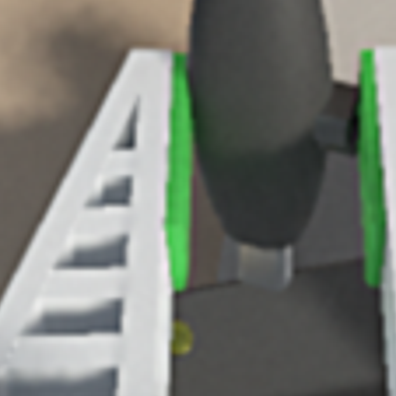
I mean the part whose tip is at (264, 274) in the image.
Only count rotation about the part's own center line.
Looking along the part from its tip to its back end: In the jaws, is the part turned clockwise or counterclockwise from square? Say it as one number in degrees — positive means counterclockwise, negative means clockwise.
+19

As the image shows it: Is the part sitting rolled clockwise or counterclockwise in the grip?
clockwise
